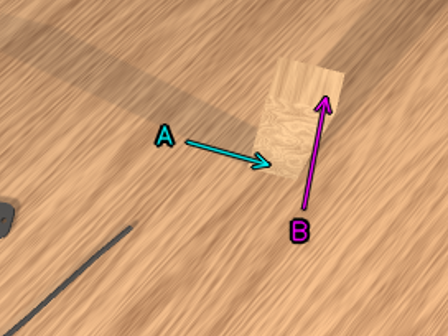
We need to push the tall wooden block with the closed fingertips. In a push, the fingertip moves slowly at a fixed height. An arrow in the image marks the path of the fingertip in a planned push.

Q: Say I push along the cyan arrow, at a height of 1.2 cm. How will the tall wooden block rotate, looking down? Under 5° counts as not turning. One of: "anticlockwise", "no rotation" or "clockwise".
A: anticlockwise
